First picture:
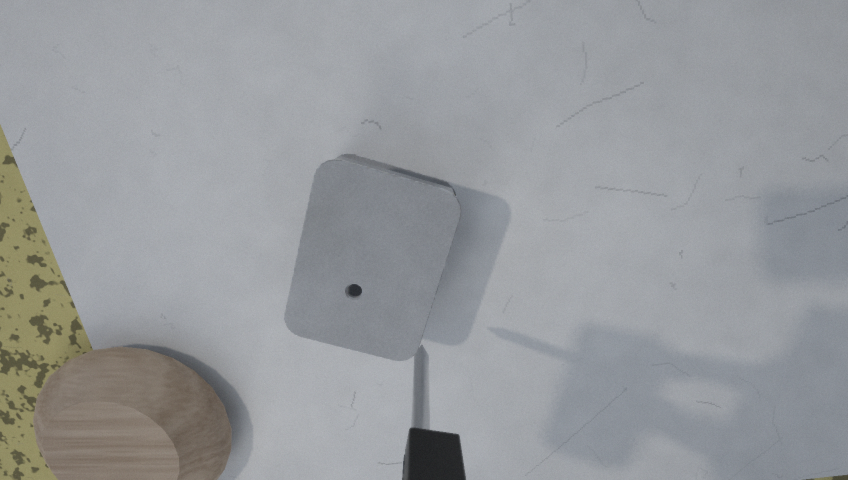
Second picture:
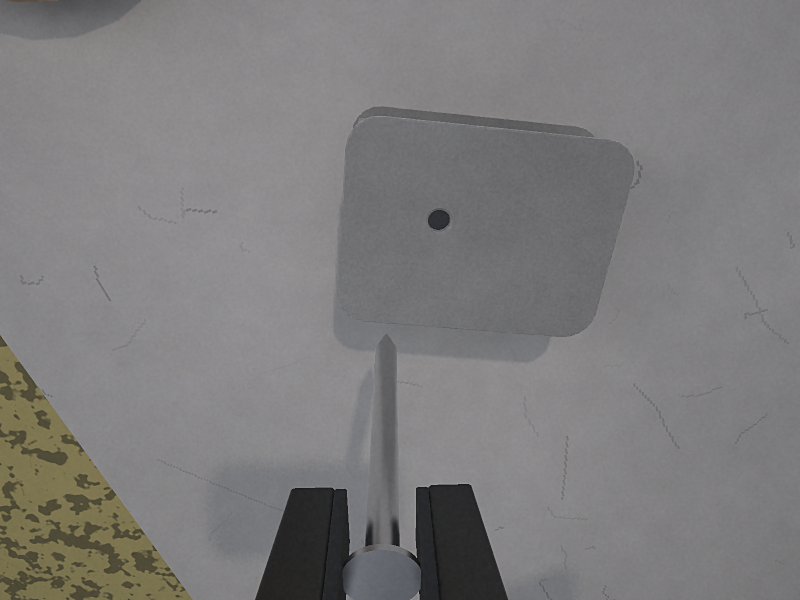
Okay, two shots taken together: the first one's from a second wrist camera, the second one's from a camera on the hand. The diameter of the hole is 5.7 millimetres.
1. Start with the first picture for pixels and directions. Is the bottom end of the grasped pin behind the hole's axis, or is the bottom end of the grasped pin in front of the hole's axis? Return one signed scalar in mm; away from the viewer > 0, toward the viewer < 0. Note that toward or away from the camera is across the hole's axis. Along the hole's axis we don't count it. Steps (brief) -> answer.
The first picture: tip at x=421, y=345, hole at x=354, y=291
The second picture: tip at x=386, y=335, hole at x=439, y=221
Let g be the gap along the axis, d the offset away from the first picture's camera, and s the offset to the right in the first picture
s ≈ 28.5 mm
In the first picture it looks 9.5 mm out along the axis: 0.42 g + 0.89 d - 0.19 s = 9.5
In the second picture it looks -21.8 mm across the axis (right is positive): -0.95 d - 0.32 s = -21.8
Solving: g = 7.2 mm, d = 13.3 mm
Answer: 13.3
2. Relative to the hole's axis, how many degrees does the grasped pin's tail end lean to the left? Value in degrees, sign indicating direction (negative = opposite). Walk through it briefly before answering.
Tip at x=421, y=345
30 mm back along its center line: x=420, y=397
If it were straight, that would be at x=421, y=397
The difference has a component of 0.0 px to the left
At about 3.28 px/mm, that's 0.0 / 3.28 = 0.0 mm
Its tail end leans asin(0.0 / 30) = 0° that way
Answer: 0
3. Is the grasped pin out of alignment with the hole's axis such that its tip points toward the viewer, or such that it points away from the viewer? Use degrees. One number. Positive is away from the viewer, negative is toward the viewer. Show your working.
If it were straight, the grasped pin would be seen about 30° from end-on
It's seen about 31° from end-on
Its tail end leans 31 - 30 = 1° away from the viewer, so its tip points toward the viewer
Answer: -1
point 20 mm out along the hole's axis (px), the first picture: x=344, y=315
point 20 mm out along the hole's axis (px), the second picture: x=447, y=247
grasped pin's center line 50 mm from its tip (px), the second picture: x=383, y=467
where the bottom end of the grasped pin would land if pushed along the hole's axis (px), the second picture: x=386, y=322
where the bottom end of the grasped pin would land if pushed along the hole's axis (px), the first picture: x=421, y=335
